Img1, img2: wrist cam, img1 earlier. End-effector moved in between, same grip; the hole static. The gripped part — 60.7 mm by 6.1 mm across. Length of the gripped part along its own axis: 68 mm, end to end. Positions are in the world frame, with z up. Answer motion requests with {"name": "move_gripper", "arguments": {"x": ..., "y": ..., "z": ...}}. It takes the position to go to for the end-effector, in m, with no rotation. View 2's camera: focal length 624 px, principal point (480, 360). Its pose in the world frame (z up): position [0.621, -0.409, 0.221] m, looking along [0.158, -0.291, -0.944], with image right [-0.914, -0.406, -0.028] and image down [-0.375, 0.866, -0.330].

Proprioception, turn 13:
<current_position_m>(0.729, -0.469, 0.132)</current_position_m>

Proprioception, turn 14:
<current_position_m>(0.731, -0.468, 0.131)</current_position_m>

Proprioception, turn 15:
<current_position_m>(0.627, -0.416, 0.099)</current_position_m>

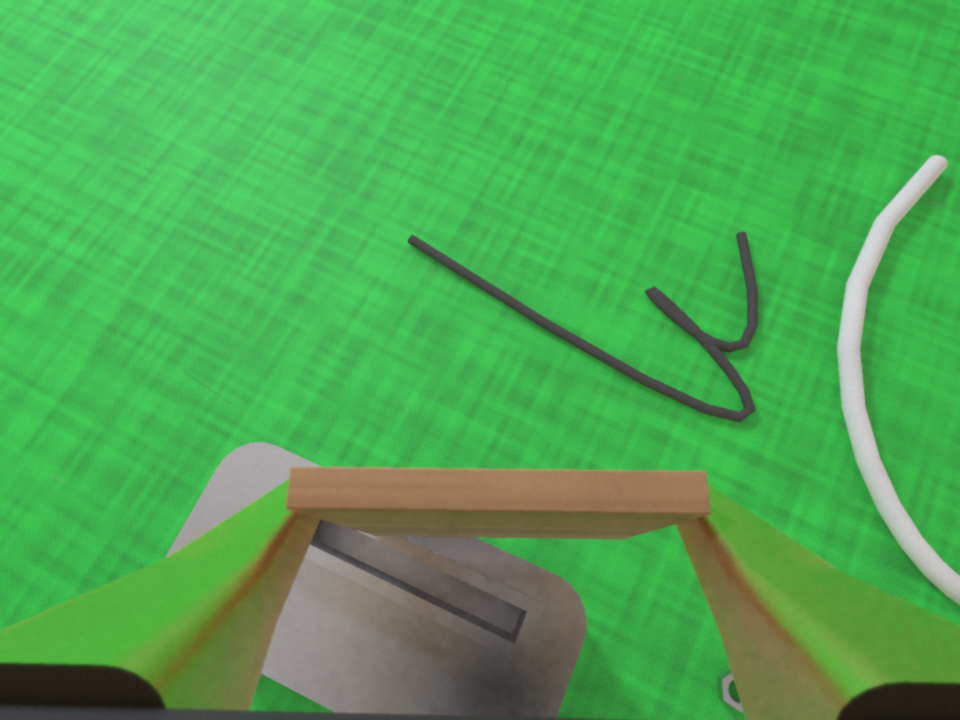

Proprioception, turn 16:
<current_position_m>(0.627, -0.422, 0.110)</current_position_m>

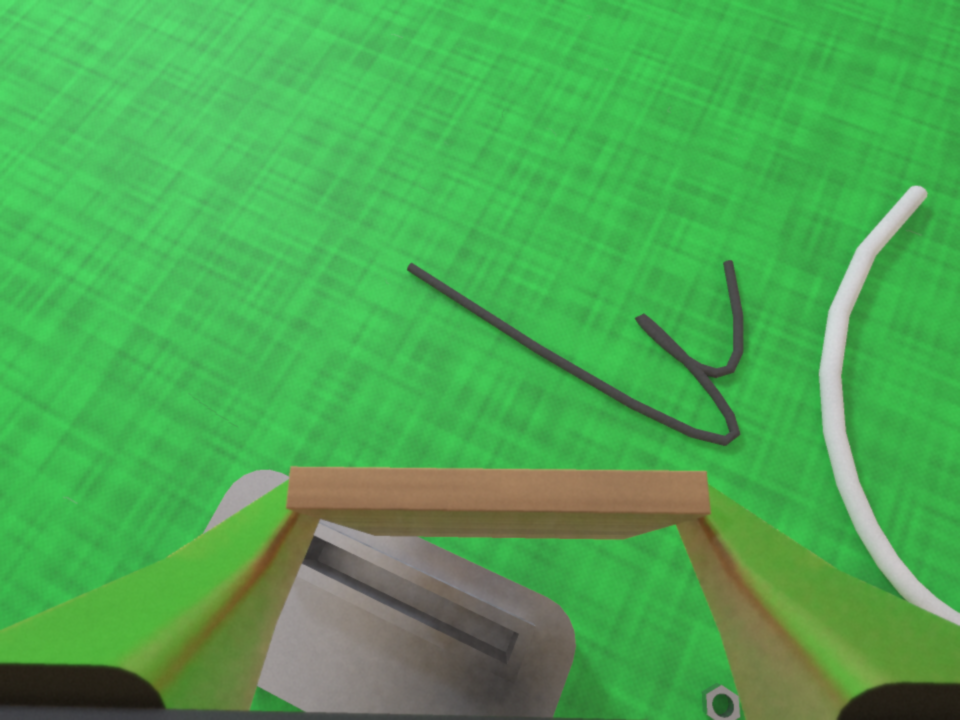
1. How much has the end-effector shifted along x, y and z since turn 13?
(-0.102, 0.047, -0.022)
